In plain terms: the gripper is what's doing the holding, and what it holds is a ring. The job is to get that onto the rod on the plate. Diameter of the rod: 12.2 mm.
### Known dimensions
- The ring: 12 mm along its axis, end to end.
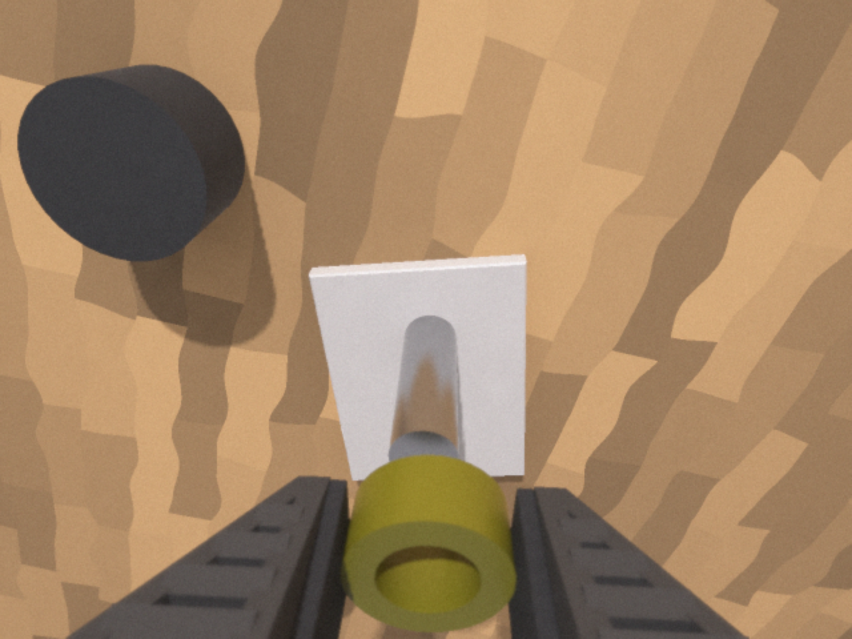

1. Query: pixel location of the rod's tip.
[423, 457]
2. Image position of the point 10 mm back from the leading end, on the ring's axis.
[428, 570]
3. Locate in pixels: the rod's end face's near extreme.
[424, 430]
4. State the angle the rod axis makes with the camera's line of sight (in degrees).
45
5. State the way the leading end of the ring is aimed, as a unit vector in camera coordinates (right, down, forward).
[0.04, -0.49, 0.87]
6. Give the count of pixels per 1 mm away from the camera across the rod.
4.2
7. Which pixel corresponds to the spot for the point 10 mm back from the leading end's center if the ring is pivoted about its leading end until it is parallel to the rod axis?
[428, 570]
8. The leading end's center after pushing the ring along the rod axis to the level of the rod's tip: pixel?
[432, 447]
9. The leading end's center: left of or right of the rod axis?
Right
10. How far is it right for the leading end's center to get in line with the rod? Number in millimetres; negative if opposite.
-1.5
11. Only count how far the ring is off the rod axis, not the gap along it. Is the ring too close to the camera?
Yes.
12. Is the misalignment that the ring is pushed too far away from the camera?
No
